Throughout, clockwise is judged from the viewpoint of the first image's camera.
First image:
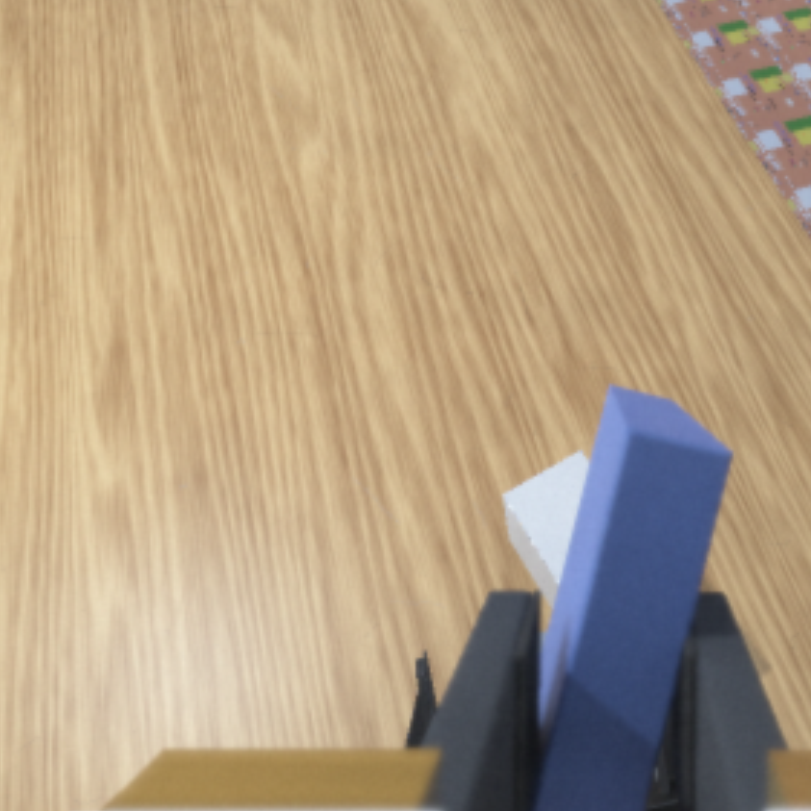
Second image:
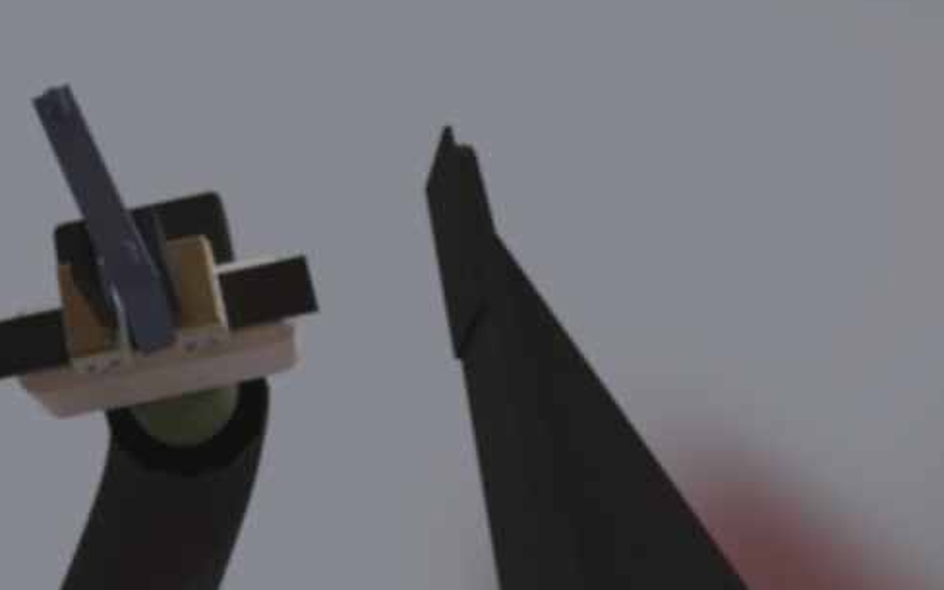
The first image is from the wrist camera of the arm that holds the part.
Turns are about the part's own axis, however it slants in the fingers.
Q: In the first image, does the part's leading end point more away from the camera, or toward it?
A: away
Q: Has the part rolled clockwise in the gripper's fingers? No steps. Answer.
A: yes
